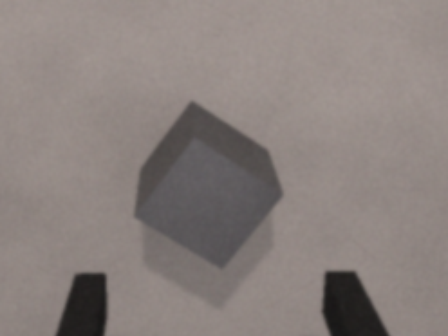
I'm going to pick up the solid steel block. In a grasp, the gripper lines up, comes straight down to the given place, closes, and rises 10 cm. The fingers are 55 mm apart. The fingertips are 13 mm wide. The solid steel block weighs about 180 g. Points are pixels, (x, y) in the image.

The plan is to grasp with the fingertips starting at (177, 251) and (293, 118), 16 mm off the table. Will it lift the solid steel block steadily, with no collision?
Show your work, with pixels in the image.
Way in: clear.
The fingers overlap it by 10 mm from their tips.
Width at the pads: 29 mm
Once gripped, the pads press on it head-on.
Weight: about 180 g
Center of mass: (206, 180), 7 mm horizontally from the middle of where it's gripped
The pads can hold that.
Answer: Yes
